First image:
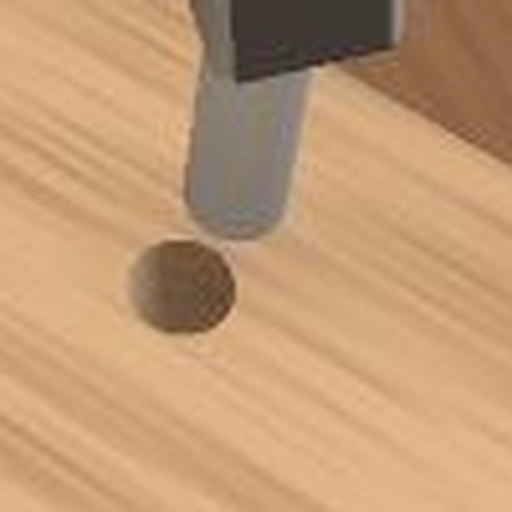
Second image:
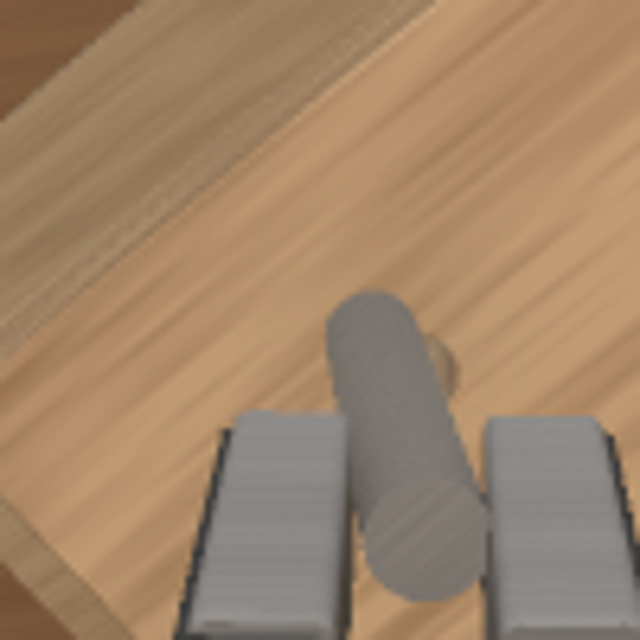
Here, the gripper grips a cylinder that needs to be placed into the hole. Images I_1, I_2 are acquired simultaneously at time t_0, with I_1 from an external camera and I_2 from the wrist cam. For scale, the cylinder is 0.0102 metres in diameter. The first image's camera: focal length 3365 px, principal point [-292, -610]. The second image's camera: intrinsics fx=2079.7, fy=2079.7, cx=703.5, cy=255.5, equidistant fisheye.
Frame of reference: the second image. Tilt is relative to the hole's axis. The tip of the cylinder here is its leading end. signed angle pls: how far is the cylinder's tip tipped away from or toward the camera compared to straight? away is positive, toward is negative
+3°

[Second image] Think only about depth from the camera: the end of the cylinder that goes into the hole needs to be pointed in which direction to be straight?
Toward the camera

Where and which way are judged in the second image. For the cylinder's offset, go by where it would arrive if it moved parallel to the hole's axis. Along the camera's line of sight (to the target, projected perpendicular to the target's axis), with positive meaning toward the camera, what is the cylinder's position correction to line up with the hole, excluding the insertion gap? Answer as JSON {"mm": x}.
{"mm": -7}

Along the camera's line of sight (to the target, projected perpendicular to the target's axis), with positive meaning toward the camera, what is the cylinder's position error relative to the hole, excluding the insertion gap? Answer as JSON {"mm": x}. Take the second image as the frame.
{"mm": 7}

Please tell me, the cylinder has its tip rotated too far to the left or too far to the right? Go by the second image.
Too far to the left.

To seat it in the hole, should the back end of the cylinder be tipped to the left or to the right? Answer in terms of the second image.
left
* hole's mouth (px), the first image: [181, 287]
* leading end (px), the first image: [234, 194]
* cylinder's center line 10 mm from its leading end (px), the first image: [243, 141]
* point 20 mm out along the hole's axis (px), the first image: [180, 174]
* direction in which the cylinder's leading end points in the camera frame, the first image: [0.03, 0.68, 0.73]
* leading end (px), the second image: [372, 337]
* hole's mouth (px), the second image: [411, 375]
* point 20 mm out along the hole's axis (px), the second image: [415, 437]
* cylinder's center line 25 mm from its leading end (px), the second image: [389, 399]
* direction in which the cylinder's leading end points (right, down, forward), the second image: [-0.22, -0.20, 0.95]
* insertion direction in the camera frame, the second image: [-0.16, -0.26, 0.95]
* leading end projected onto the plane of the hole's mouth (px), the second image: [371, 317]
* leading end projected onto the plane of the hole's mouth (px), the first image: [234, 234]

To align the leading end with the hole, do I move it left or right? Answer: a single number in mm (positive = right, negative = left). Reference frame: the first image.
-5

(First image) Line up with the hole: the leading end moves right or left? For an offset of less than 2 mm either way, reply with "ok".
left

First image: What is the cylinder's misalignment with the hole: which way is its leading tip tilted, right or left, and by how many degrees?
Left, 4 degrees
